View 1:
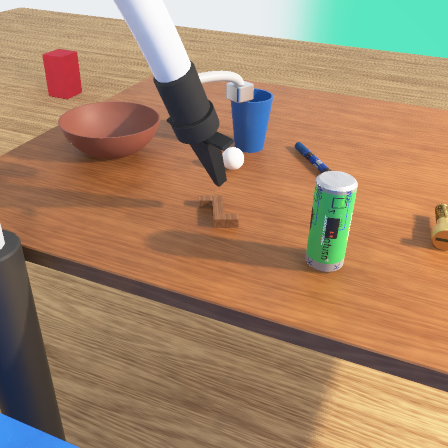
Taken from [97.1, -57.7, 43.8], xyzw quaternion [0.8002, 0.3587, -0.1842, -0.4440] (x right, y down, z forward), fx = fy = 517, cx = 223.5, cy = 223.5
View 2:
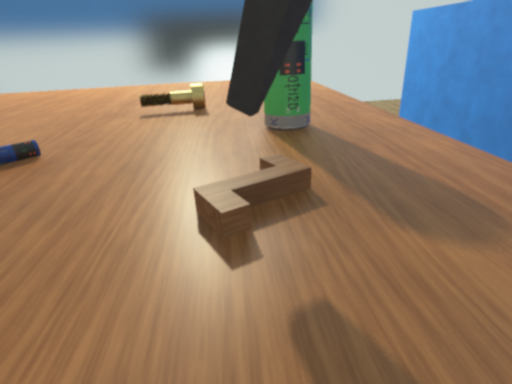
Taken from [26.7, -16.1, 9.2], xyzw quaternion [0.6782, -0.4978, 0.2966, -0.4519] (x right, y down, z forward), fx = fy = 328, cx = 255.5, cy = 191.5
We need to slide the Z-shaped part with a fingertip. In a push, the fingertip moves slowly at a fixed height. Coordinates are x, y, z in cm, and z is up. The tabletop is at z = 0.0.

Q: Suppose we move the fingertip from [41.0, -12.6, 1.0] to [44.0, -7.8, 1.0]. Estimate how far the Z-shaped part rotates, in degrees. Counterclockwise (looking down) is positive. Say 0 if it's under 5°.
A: -32
